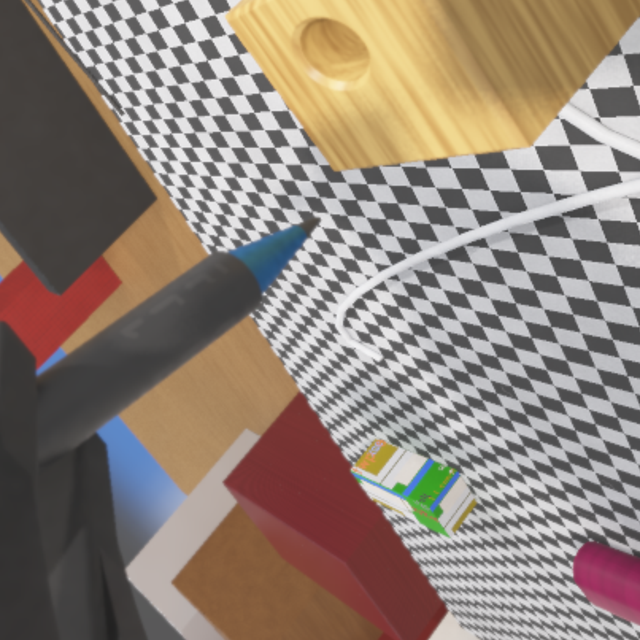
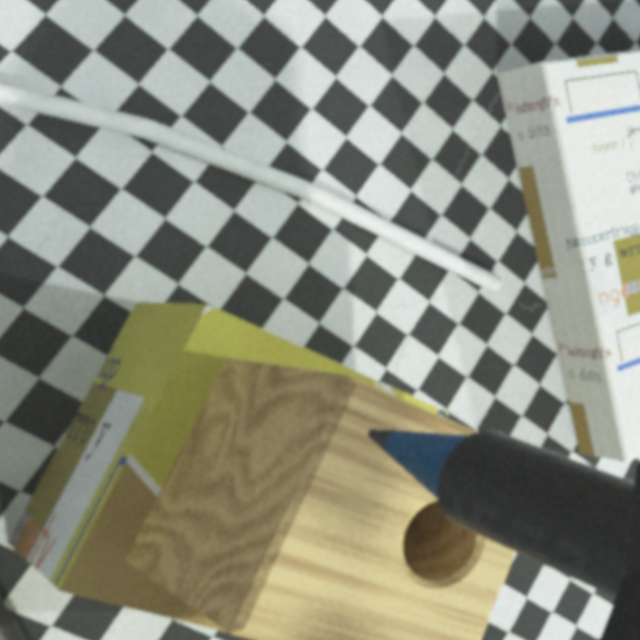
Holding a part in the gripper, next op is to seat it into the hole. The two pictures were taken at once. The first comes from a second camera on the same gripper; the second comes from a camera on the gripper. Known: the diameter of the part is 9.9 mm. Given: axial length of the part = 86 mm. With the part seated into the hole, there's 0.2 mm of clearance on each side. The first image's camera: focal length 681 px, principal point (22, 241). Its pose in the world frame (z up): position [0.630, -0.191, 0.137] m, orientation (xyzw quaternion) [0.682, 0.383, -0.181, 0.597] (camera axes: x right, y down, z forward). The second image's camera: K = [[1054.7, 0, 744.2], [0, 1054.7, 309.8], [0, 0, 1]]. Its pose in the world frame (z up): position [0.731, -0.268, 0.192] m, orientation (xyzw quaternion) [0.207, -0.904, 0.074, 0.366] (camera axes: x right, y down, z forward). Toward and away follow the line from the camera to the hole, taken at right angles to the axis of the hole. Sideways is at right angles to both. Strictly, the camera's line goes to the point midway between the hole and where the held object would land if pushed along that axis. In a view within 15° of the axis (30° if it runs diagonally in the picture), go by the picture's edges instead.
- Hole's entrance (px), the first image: (330, 54)
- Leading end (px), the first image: (318, 219)
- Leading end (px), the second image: (371, 433)
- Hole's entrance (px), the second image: (443, 541)
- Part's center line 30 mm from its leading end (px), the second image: (560, 511)
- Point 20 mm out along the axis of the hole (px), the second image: (529, 571)
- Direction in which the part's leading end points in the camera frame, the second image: [-0.79, -0.18, 0.58]
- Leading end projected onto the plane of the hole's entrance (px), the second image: (330, 423)
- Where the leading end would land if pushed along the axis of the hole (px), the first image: (361, 171)

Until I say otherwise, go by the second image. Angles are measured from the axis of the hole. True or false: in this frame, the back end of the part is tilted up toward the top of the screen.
False

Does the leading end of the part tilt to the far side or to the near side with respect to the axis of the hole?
Near side

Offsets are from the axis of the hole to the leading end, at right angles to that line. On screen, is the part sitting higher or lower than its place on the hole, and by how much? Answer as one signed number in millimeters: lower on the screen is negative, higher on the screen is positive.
+9 mm

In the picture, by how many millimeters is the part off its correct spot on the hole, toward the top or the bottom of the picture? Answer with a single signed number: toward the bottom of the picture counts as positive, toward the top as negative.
-9 mm

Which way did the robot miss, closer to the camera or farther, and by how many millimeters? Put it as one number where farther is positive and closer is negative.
-20 mm

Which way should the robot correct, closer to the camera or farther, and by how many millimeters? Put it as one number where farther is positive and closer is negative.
+20 mm
